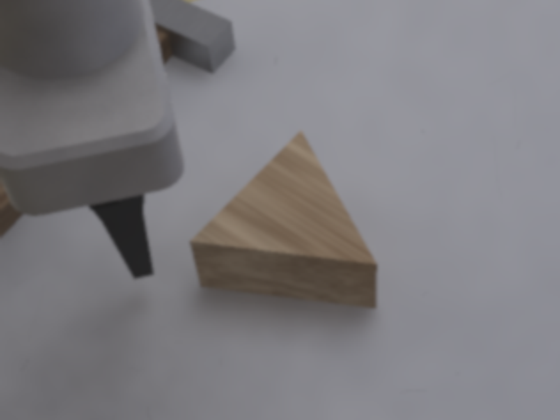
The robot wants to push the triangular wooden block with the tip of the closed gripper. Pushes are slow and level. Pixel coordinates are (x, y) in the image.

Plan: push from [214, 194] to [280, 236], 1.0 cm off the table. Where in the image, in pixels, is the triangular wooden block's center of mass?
[291, 233]

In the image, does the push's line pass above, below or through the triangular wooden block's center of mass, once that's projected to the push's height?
Through it

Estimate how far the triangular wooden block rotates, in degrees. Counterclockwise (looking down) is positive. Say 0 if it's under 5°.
0
